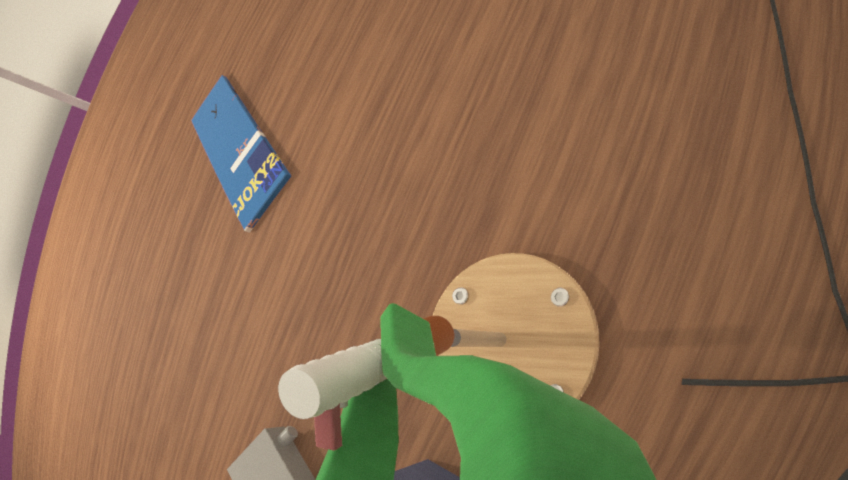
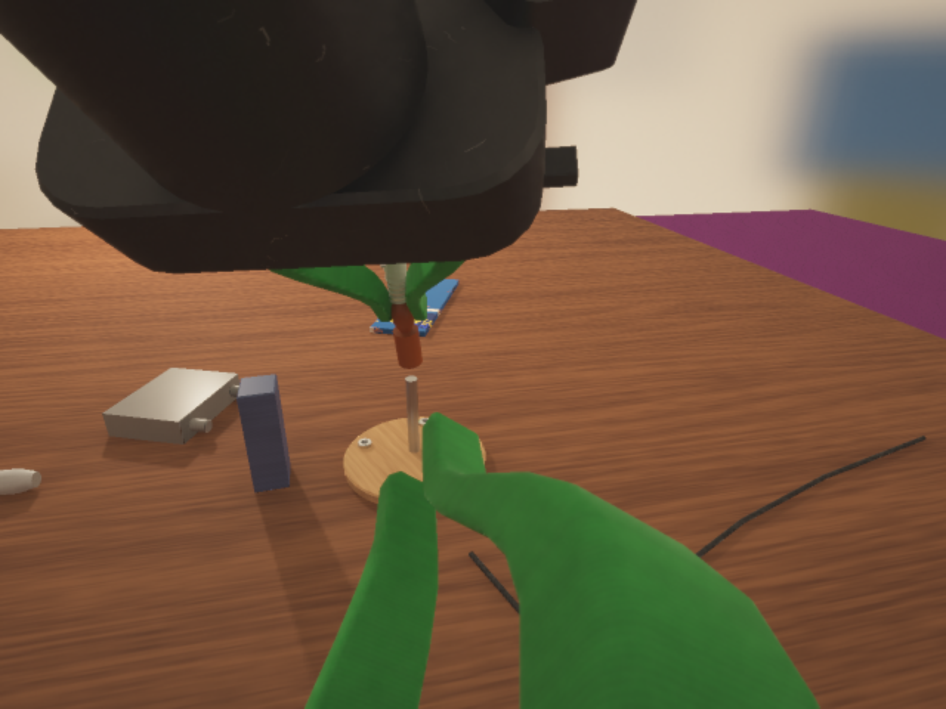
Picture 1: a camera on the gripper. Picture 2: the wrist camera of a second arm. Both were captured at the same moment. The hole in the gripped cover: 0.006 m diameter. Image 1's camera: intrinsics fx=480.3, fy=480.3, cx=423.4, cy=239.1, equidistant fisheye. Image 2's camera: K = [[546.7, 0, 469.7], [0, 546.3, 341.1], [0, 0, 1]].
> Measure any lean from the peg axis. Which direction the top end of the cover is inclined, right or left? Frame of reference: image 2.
It is inclined to the left.
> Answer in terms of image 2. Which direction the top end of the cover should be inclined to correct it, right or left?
It should be inclined to the right.
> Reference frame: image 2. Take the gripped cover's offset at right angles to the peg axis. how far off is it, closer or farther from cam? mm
farther, 1.4 mm
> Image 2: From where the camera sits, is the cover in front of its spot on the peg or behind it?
behind
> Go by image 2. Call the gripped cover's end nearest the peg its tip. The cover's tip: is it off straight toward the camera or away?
Away, by 12°.
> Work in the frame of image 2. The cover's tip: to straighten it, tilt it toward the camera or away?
Toward, by 12°.
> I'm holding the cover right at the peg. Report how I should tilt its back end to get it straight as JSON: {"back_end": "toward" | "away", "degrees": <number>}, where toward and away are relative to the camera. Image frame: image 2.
{"back_end": "away", "degrees": 12}
